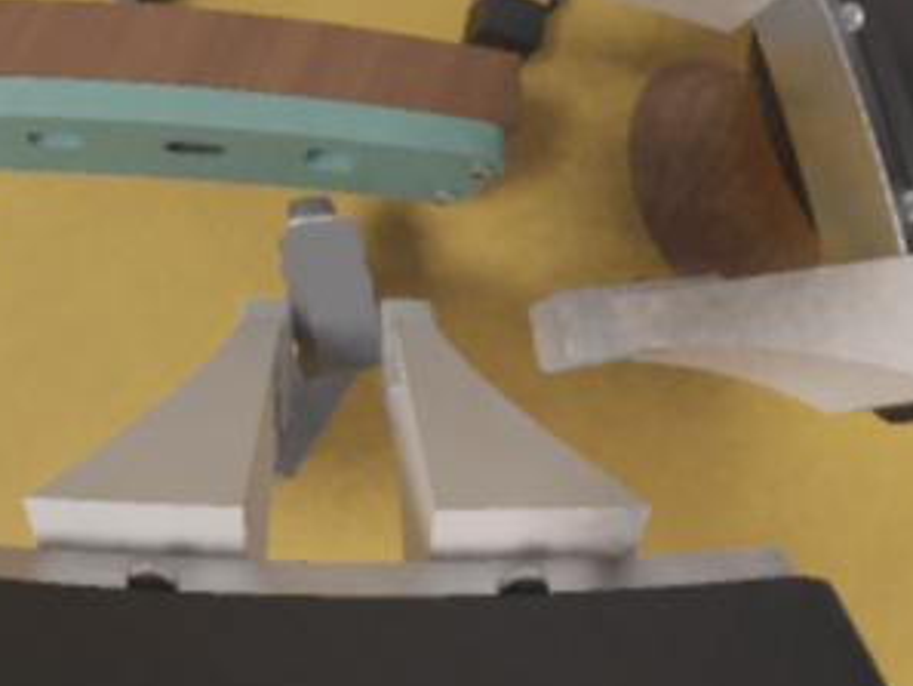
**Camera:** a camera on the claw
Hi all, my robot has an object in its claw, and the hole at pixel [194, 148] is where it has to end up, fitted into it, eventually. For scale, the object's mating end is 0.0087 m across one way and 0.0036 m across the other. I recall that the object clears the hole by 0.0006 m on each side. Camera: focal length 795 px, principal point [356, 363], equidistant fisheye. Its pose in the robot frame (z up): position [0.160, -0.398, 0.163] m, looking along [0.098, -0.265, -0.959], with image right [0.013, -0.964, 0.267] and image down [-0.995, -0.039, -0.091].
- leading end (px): [309, 199]
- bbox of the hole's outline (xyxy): [165, 142, 223, 154]
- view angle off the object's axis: 73°
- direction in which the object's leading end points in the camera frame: [-0.20, -0.98, 0.09]
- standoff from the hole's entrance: 7.2 mm
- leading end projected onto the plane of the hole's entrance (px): [310, 160]
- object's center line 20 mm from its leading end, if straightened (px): [306, 314]

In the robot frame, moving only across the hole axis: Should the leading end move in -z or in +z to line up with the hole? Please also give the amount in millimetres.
+z, 1.1 mm

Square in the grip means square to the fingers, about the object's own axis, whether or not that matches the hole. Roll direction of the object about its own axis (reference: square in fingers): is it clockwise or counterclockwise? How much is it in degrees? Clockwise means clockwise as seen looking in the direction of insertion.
Can't tell exactly from this view: somewhere between 36° clockwise and 7° clockwise. I'd look again from closer, or from another side.

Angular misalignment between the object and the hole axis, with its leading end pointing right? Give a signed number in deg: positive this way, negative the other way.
-12

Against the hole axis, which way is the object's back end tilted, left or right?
right

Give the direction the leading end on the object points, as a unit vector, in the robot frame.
[0.98, 0.21, -0.05]

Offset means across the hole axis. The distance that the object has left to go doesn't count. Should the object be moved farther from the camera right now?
No

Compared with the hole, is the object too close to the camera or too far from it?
Too far

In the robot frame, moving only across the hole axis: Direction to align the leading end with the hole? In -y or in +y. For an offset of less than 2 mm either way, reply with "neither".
+y

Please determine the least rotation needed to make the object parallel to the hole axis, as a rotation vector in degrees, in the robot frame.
[0, -3, -12]

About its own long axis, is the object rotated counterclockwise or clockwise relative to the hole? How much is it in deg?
Unclear from this view: probably between 21° clockwise and 8° counterclockwise. A closer look or another angle would help.

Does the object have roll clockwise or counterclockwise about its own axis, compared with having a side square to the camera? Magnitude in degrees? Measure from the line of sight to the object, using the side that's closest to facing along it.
Unclear from this view: somewhere between 41° clockwise and 12° clockwise. A closer look or another angle would help.

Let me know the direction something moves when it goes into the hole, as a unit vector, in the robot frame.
[1.00, 0.00, 0.00]
